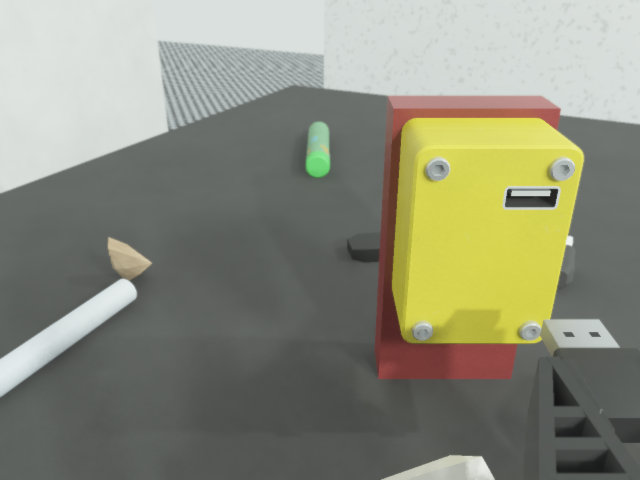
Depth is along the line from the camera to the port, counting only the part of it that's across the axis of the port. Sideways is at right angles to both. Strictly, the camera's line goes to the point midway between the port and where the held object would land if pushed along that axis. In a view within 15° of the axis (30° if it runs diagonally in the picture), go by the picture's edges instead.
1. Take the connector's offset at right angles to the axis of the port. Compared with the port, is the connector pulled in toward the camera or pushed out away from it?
Pushed out
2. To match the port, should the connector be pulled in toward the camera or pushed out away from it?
Pulled in
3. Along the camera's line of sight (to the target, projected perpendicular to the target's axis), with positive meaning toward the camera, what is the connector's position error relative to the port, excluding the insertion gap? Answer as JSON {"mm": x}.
{"mm": -14.0}
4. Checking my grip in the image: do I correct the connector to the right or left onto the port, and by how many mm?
Right, 10.2 mm
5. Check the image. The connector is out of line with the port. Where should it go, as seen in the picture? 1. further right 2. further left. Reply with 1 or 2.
1
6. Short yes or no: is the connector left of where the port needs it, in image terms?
Yes
